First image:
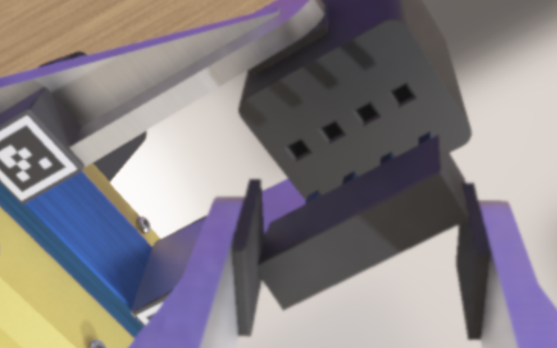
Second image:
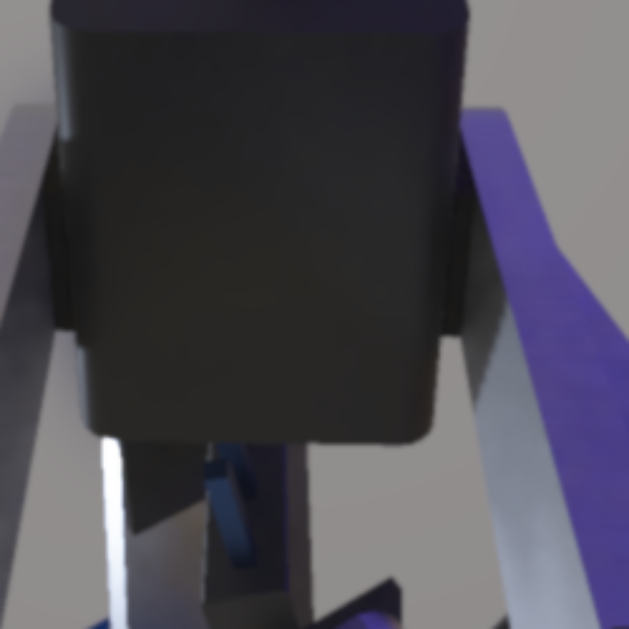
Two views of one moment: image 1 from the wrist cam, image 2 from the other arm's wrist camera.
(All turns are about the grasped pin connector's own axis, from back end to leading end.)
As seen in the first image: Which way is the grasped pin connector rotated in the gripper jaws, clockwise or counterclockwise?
counterclockwise
